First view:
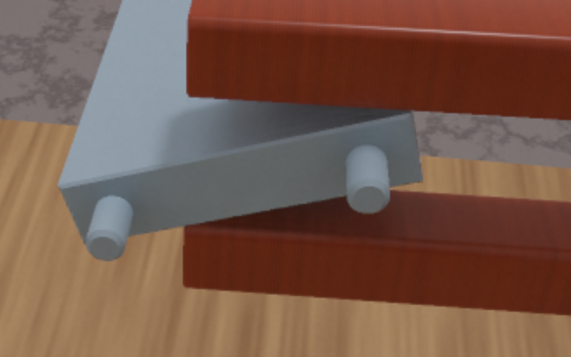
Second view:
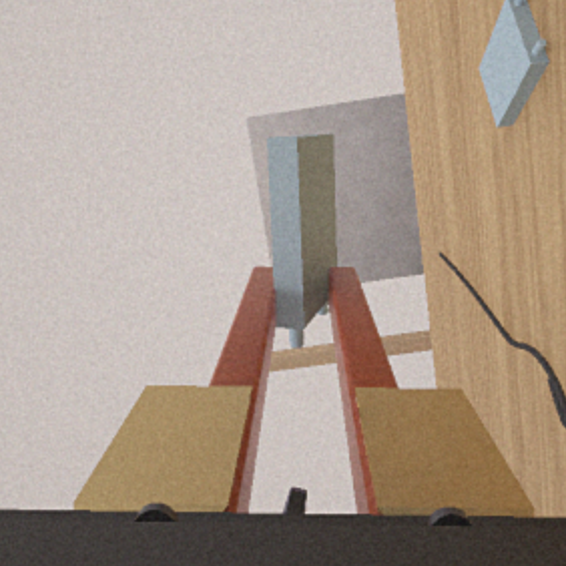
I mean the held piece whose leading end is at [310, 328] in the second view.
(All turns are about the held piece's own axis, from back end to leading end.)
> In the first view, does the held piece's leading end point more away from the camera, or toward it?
Toward

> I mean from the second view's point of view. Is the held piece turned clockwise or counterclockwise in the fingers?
Clockwise

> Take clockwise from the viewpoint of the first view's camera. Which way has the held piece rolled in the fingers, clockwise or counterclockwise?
Counterclockwise
